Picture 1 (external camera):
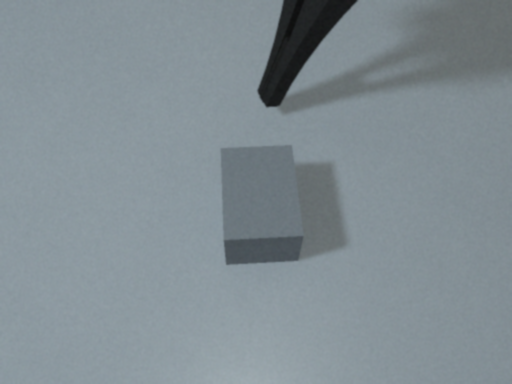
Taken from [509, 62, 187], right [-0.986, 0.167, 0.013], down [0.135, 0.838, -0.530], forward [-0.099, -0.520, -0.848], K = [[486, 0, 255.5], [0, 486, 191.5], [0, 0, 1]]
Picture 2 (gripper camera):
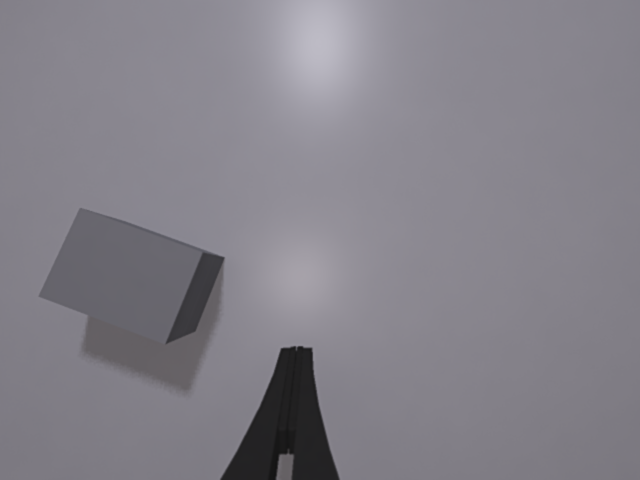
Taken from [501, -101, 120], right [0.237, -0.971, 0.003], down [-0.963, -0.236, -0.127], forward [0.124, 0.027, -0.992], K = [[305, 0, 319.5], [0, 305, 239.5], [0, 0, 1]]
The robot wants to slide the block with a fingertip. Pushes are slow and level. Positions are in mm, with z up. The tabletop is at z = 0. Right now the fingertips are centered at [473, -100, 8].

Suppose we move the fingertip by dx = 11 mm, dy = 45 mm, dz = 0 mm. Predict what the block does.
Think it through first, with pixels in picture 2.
The push goes from [297, 355] to [185, 293].
In picture 2, it goes mostly left.
The center of mass is at [142, 274]. Projected to the push's height, it's at [147, 274].
The push's line passes through the center of mass.
Pushing left, through the center of mass, slides it with almost no turn.
Answer: It slides along with almost no turn.

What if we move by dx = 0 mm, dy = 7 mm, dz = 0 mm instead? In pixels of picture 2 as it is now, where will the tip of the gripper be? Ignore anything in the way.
[278, 350]

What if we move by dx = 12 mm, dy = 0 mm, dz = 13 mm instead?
[303, 327]
